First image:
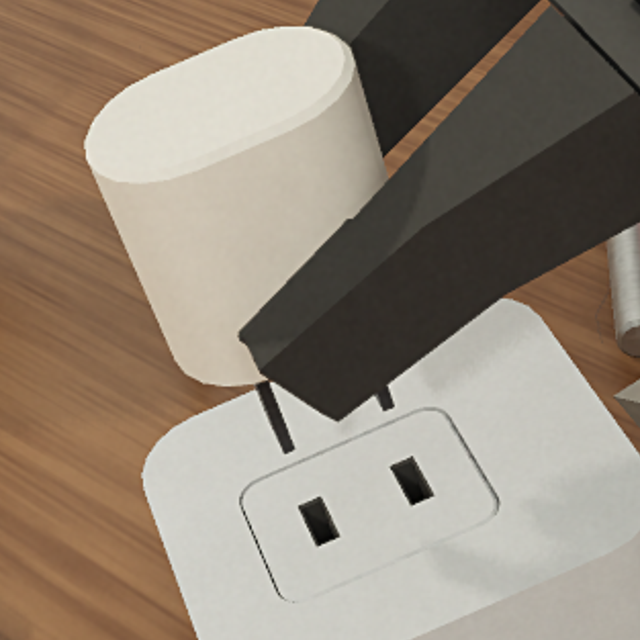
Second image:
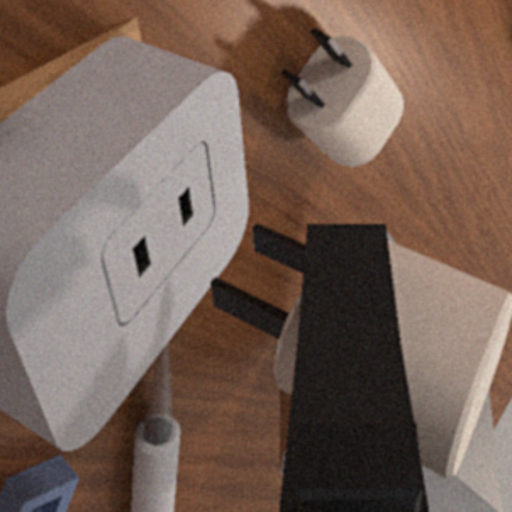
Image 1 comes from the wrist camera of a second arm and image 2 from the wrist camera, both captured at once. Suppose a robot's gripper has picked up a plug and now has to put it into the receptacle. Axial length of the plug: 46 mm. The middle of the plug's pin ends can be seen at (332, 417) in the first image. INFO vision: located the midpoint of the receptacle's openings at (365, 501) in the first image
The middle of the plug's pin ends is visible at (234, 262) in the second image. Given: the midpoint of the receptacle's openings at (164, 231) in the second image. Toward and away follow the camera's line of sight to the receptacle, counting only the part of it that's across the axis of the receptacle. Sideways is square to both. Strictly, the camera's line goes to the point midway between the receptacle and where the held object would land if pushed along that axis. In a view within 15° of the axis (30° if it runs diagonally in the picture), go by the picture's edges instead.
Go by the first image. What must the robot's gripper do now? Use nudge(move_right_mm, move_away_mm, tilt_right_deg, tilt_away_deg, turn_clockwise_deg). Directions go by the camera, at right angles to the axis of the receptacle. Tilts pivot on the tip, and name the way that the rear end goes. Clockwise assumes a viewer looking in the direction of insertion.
nudge(0.3, 0.0, 0, 0, 0)
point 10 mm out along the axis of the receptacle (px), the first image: (345, 445)
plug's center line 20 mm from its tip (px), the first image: (286, 290)
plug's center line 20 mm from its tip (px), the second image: (335, 311)
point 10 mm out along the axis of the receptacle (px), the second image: (209, 252)
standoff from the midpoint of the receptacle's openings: 15.0 mm
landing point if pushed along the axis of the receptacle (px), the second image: (165, 230)
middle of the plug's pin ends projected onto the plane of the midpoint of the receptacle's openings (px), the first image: (363, 501)
